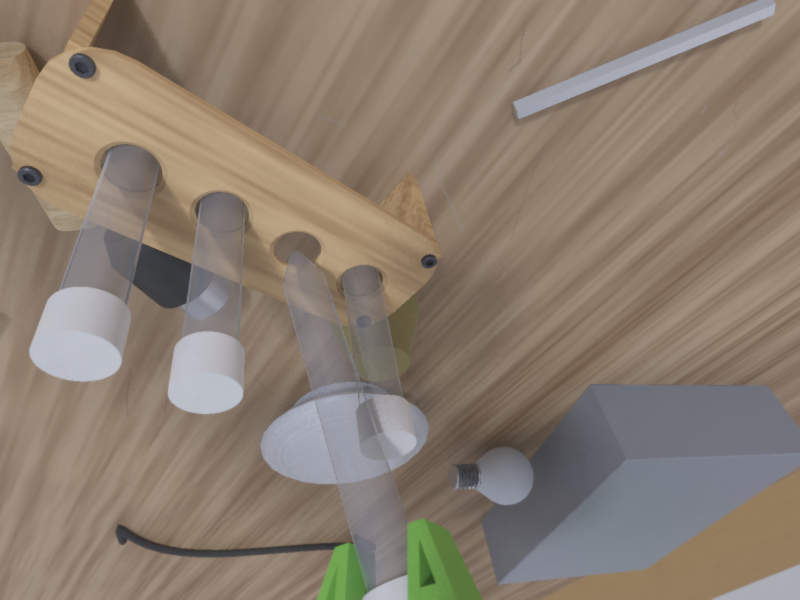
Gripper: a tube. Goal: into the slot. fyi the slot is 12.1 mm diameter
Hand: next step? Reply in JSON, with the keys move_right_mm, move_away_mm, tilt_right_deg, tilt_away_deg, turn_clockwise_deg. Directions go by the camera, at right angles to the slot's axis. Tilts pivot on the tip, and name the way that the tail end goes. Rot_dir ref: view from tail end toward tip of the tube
{"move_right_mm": 0.6, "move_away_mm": -0.2, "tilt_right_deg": -10, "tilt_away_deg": -3, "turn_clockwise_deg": 0}
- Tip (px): (295, 254)
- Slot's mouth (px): (297, 252)
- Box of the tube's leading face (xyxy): [290, 250, 300, 257]
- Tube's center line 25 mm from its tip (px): (318, 329)
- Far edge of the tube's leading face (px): (295, 257)
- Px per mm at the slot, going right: 4.0

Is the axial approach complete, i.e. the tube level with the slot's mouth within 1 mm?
Yes
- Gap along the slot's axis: 0.4 mm
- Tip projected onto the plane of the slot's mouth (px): (295, 253)
